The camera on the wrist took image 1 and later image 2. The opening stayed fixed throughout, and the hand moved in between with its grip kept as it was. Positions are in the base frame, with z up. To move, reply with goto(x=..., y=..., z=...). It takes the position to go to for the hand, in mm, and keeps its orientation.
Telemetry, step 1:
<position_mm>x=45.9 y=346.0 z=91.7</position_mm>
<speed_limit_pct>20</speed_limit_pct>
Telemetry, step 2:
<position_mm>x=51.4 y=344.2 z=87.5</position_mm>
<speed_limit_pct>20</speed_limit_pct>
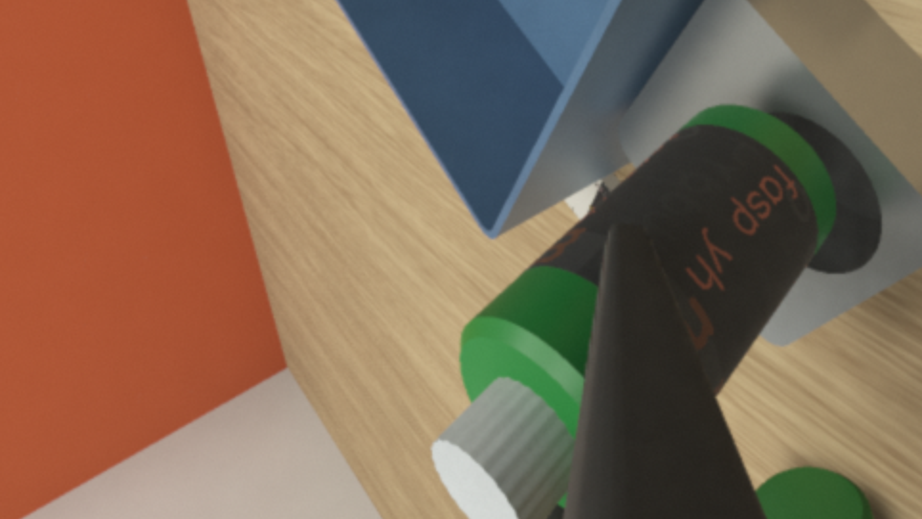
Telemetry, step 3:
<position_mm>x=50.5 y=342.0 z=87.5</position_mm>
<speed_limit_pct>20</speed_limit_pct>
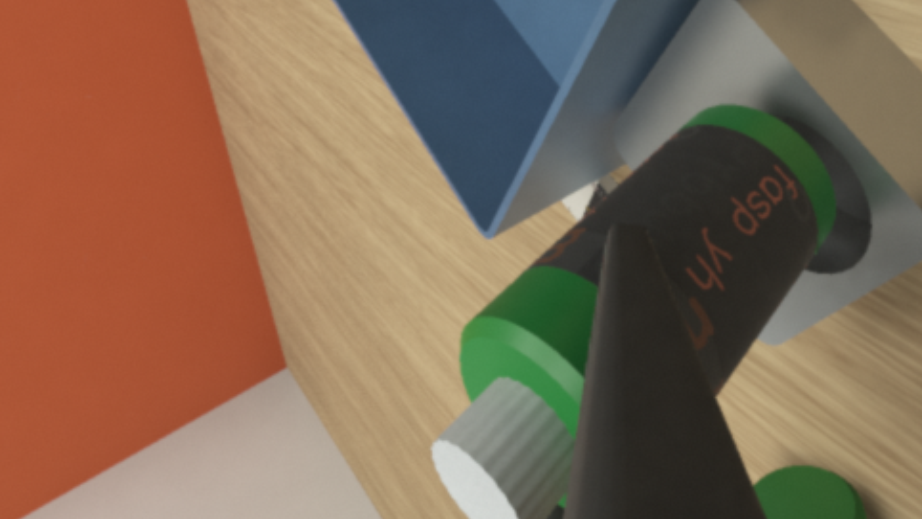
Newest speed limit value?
20%

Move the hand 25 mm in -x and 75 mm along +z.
goto(x=25.5, y=342.0, z=162.5)

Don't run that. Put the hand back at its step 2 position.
goto(x=51.4, y=344.2, z=87.5)
